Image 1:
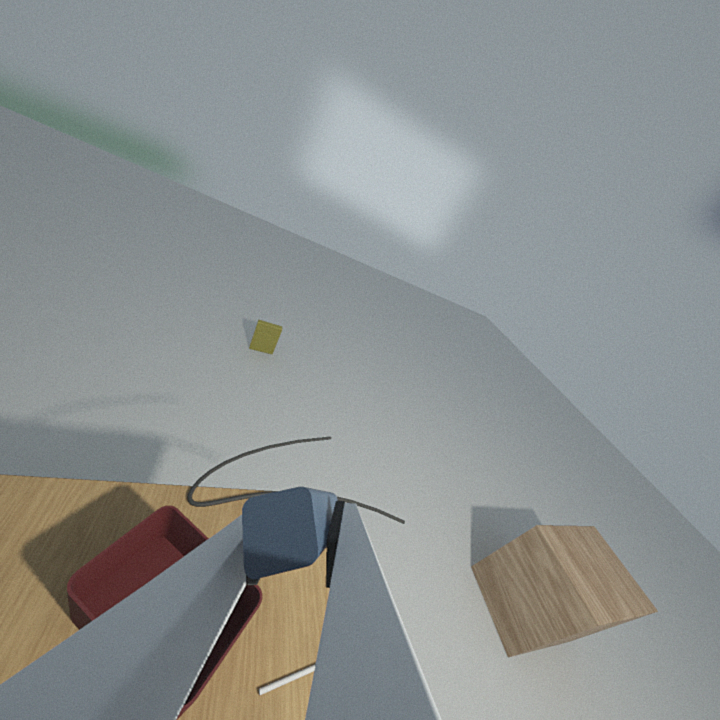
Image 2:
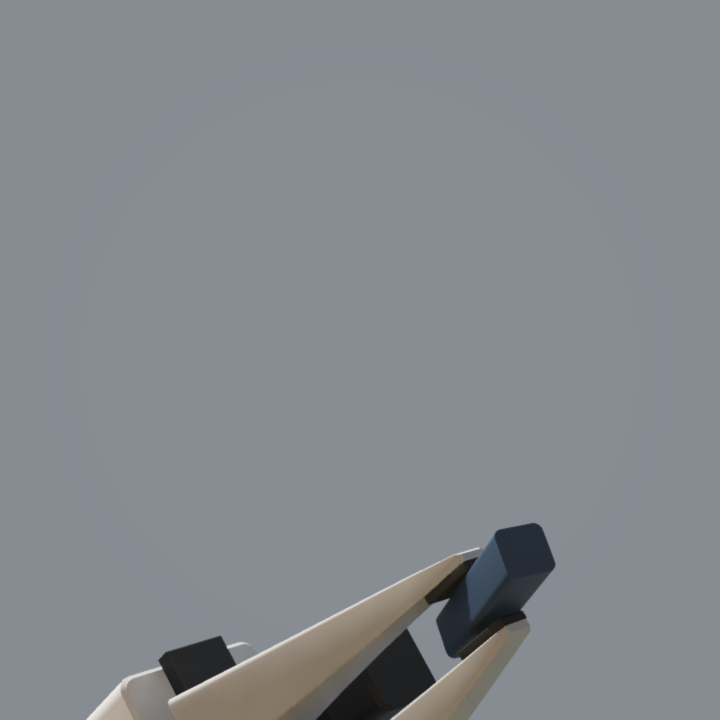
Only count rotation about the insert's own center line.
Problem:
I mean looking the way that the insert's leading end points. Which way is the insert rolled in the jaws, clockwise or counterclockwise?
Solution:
Counterclockwise
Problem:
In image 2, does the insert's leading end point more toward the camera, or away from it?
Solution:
Toward
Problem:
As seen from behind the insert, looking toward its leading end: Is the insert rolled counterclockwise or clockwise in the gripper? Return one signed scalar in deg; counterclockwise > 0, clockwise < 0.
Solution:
14
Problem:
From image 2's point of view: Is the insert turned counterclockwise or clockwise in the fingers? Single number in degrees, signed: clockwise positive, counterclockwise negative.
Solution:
14
